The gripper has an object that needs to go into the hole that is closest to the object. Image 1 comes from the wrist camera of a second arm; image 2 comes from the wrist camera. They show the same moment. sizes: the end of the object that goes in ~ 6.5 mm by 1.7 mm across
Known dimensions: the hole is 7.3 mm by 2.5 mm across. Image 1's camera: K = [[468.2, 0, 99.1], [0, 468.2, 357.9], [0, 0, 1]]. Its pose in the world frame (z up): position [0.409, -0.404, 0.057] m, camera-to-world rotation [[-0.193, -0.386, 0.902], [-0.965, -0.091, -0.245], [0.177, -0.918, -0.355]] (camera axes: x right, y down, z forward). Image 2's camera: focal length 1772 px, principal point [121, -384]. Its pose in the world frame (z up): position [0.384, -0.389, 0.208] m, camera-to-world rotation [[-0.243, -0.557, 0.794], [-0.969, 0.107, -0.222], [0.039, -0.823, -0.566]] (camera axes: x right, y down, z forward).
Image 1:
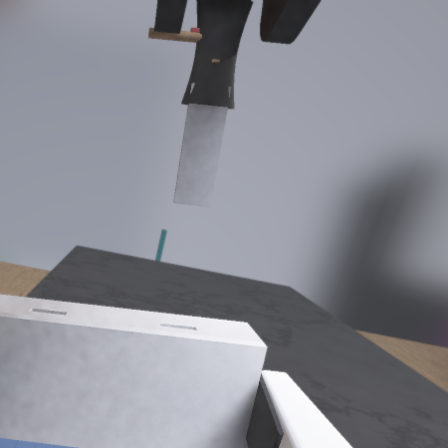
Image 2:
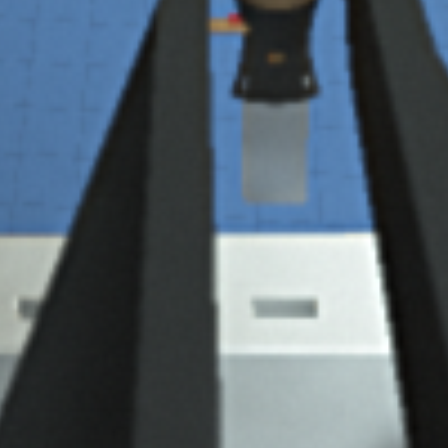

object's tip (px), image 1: [191, 205]
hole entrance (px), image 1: [177, 326]
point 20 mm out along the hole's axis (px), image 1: [194, 224]
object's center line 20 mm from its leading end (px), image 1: [212, 77]
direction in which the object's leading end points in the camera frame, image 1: [-0.10, 0.93, 0.35]
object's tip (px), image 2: [274, 196]
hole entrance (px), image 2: [284, 308]
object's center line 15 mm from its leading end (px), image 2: [275, 98]
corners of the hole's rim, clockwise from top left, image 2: [251, 298], [316, 298], [317, 317], [252, 318]
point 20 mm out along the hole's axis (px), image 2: [286, 193]
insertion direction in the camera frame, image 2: [0.04, 0.83, 0.56]
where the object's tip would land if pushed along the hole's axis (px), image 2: [272, 332]
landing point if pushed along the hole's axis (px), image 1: [171, 329]
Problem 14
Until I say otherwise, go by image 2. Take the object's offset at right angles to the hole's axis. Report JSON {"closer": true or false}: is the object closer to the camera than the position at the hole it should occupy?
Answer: {"closer": true}
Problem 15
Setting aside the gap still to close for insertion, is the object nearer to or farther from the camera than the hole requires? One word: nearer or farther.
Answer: nearer
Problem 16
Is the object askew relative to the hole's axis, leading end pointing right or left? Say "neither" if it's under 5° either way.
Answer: neither
